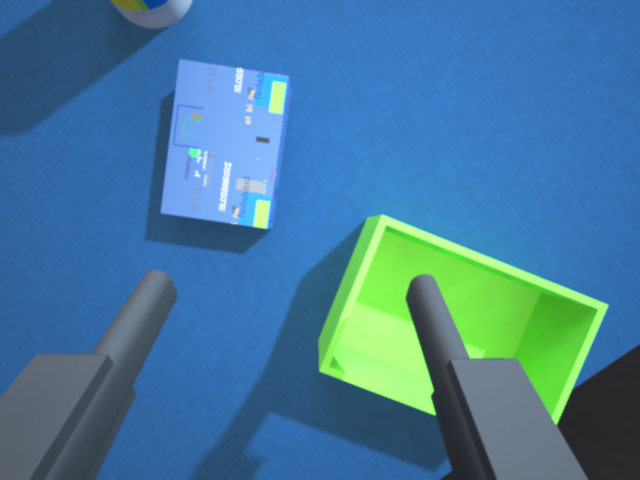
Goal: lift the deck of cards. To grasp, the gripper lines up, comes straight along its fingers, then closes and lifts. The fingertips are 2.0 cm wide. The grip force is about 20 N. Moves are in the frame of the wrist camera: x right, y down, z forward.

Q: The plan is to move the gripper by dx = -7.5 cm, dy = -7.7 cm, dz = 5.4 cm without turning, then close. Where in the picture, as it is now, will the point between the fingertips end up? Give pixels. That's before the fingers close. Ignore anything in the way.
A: (181, 150)

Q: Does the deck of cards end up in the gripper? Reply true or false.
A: false
